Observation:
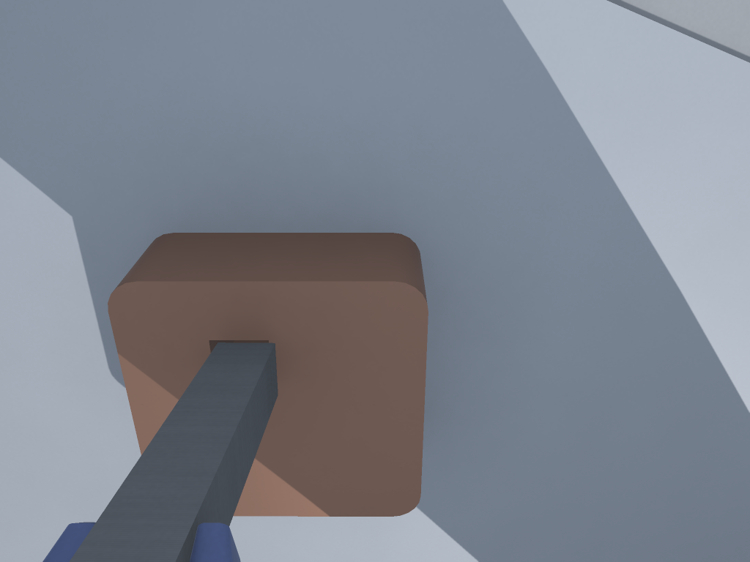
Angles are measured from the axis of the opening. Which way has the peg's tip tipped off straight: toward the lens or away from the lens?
Away from the lens, by 9°.

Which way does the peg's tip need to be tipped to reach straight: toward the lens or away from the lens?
Toward the lens, by 9°.

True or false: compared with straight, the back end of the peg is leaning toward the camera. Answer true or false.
true

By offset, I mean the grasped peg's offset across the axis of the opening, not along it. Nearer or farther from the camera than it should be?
nearer

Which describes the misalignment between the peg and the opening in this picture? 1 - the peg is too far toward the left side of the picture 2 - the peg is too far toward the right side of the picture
2

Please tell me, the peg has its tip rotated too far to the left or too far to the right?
Too far to the right.

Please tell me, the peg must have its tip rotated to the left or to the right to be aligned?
To the left.
